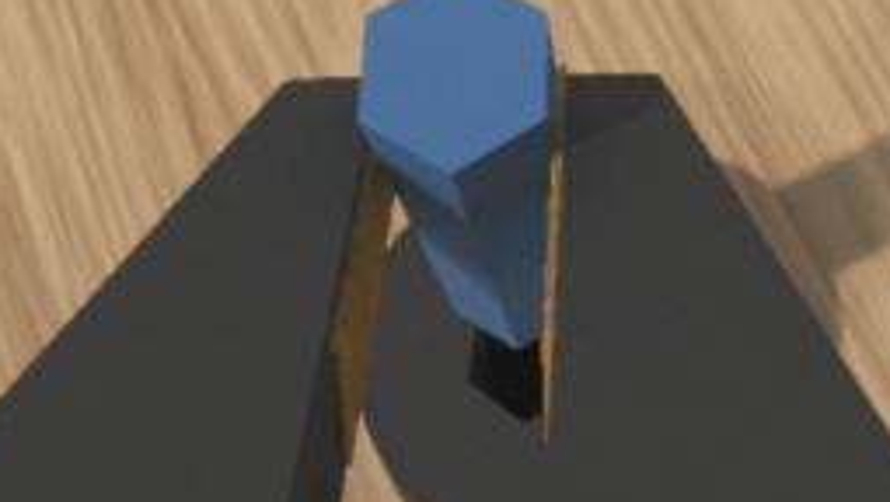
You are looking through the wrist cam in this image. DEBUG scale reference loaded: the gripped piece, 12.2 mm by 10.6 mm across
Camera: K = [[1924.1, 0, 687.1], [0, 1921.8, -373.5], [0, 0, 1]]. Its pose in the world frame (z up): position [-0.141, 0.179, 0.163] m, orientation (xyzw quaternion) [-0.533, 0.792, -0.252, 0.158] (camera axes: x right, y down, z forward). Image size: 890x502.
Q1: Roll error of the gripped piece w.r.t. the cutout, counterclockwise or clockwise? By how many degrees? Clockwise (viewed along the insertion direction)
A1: counterclockwise, 5 deg

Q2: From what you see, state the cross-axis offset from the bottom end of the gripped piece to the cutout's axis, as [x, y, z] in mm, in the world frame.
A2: [-0.1, 0.2, 0.0]

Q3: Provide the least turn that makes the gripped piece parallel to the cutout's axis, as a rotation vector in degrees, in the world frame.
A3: [2, 5, 0]

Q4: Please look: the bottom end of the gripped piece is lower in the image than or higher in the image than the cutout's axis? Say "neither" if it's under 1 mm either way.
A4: neither

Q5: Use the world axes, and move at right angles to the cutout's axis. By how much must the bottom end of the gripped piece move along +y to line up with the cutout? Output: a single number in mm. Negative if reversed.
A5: 0.2

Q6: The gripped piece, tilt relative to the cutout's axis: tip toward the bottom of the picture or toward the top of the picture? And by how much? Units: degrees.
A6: up, 6 deg

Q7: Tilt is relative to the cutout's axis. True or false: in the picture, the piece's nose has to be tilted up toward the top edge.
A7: False

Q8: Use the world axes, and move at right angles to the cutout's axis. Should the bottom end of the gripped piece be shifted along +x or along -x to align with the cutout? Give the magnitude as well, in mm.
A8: -x, 0.1 mm

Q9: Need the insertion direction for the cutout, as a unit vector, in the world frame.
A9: [0.00, 0.00, -1.00]

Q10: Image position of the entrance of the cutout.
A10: (531, 350)

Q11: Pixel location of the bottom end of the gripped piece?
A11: (519, 274)

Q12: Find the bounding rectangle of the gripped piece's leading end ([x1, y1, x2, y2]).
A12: [456, 206, 580, 344]

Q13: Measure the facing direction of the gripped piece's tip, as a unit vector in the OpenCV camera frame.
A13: [-0.02, 0.48, 0.88]

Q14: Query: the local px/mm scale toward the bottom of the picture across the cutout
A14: 10.7

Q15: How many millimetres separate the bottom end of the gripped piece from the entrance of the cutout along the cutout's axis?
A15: Unclear when looking along the axis: about 12 to 33 mm. A side view would settle it.

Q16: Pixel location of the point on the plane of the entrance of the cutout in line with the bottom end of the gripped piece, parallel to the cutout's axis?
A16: (533, 349)
